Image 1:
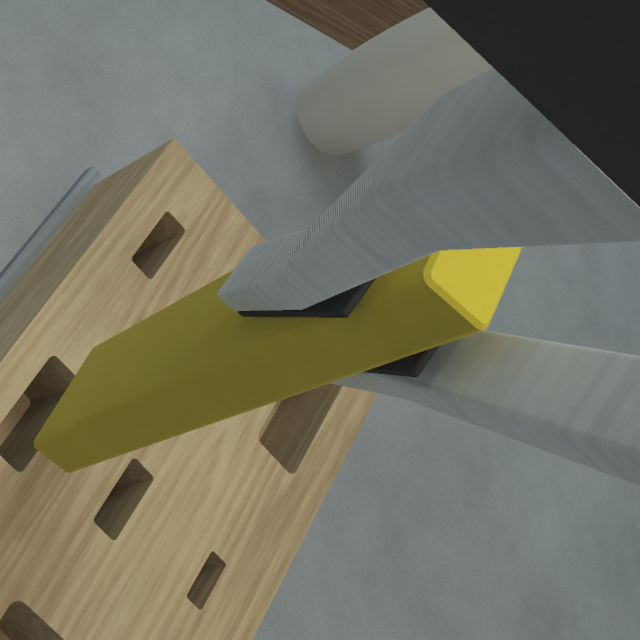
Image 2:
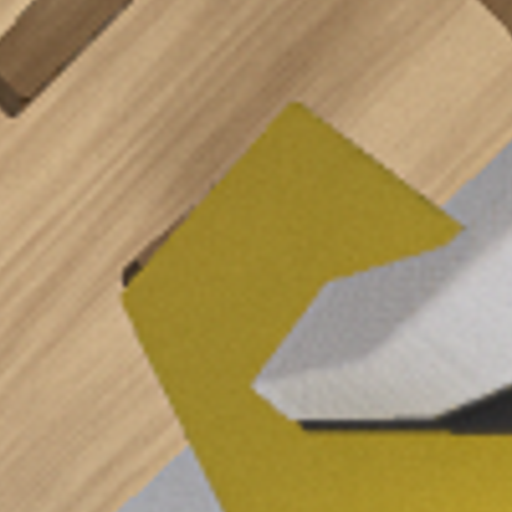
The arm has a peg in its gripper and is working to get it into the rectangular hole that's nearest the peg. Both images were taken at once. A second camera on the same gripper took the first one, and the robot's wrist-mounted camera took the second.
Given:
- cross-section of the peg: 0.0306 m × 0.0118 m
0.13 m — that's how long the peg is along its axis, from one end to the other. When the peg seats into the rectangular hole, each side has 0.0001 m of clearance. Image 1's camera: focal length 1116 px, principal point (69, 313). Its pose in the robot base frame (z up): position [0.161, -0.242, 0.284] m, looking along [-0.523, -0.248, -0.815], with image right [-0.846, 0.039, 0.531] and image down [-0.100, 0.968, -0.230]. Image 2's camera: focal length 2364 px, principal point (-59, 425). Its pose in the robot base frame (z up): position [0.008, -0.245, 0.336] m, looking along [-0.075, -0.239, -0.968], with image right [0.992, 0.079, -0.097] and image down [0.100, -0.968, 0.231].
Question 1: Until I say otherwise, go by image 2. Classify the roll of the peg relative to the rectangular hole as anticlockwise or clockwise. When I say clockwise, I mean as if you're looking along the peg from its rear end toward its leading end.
anticlockwise
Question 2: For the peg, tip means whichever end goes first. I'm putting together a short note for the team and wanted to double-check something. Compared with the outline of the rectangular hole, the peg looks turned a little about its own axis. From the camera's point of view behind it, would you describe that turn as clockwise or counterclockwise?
Counterclockwise
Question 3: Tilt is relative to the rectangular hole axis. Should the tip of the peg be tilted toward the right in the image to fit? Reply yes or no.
yes
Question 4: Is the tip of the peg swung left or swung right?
It's swung left.
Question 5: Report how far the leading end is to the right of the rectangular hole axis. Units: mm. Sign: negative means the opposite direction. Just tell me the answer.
-0.4
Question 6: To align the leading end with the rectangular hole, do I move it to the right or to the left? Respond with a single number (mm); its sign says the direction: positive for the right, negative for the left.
0.4
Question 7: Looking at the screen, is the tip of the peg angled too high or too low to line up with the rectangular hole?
Too high
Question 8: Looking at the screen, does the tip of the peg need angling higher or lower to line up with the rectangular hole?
Lower
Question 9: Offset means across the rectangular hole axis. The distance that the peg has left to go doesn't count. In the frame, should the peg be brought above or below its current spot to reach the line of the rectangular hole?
Below
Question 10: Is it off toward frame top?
Yes
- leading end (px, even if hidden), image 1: (82, 408)
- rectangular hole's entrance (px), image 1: (37, 412)
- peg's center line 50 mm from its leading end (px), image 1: (190, 359)
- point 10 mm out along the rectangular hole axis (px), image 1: (58, 406)
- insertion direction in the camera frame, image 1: [-0.53, 0.23, 0.82]
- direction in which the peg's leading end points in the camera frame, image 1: [-0.41, 0.27, 0.87]
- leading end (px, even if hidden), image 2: (240, 231)
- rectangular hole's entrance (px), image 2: (239, 225)
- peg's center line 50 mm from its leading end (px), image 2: (323, 331)
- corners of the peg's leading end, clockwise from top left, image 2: (293, 103), (361, 163), (189, 355), (121, 298)
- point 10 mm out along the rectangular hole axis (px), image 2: (241, 237)
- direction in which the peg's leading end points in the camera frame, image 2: [-0.03, -0.27, 0.96]
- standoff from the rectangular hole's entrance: 19.7 mm
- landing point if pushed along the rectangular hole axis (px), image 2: (236, 206)
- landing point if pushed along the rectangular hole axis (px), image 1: (39, 421)
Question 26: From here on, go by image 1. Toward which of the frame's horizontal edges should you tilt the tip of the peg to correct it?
Toward the top edge
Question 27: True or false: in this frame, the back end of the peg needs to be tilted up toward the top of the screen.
False
